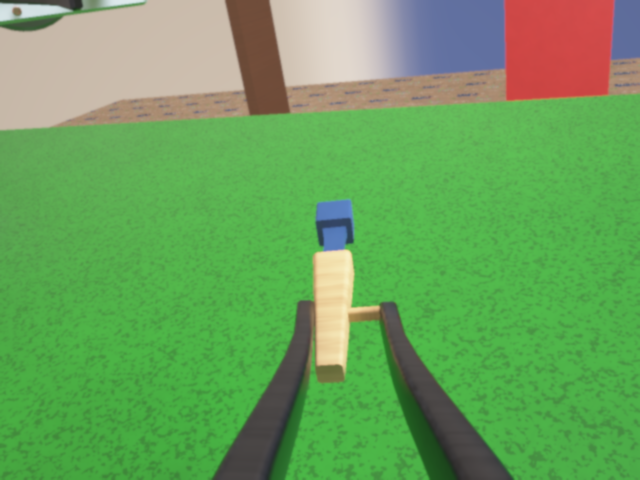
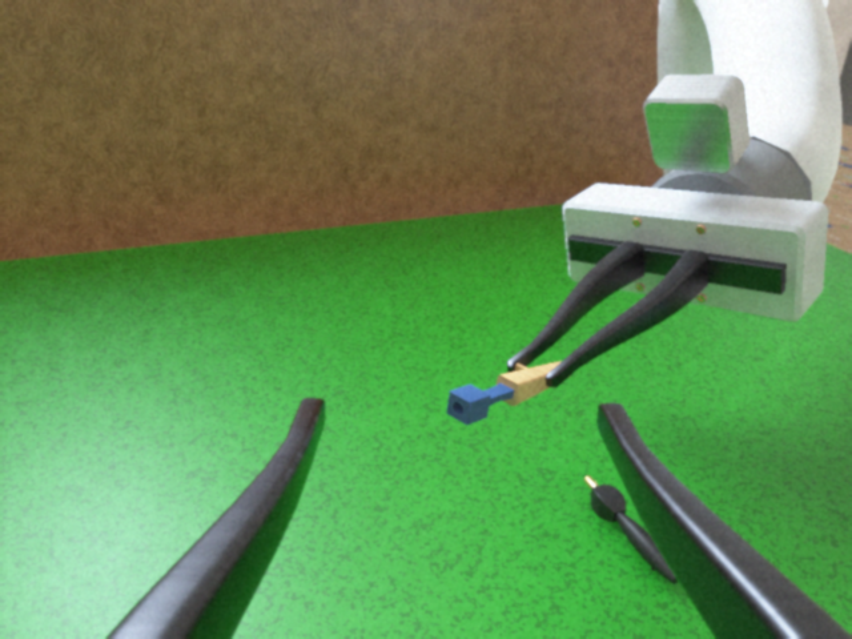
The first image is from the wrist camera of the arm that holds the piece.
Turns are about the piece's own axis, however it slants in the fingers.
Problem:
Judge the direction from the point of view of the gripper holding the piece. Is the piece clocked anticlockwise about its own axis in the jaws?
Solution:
yes
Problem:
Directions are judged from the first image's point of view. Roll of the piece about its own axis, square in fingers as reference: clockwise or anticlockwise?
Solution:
anticlockwise
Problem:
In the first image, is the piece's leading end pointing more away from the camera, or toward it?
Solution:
away
